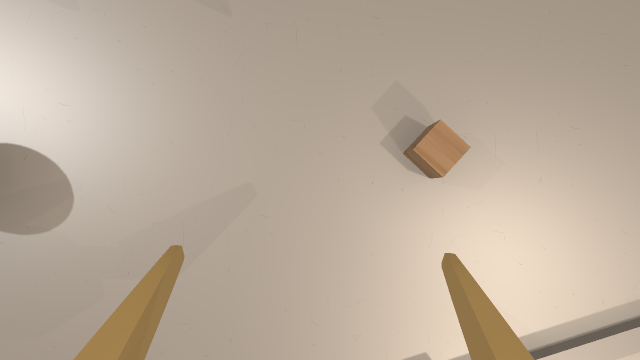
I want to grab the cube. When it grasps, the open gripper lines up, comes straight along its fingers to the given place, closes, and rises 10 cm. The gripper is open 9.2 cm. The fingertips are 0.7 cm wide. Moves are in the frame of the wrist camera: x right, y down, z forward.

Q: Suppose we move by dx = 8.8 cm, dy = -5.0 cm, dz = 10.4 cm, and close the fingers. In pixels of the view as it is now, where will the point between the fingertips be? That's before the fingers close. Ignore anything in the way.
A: [450, 143]

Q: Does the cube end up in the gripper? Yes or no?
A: Yes

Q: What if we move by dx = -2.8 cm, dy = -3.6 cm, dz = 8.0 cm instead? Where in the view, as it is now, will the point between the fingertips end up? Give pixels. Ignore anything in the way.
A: [268, 162]

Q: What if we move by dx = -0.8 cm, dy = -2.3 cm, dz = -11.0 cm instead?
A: [54, 281]

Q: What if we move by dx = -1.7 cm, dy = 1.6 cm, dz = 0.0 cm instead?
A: [265, 300]

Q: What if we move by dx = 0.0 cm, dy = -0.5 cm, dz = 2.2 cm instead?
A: [314, 232]

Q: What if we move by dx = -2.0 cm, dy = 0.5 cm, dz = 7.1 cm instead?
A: [279, 236]

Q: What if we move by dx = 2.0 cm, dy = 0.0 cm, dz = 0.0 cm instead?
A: [369, 254]

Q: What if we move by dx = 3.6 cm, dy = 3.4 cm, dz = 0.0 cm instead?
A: [414, 350]

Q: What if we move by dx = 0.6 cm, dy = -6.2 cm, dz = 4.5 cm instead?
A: [327, 106]
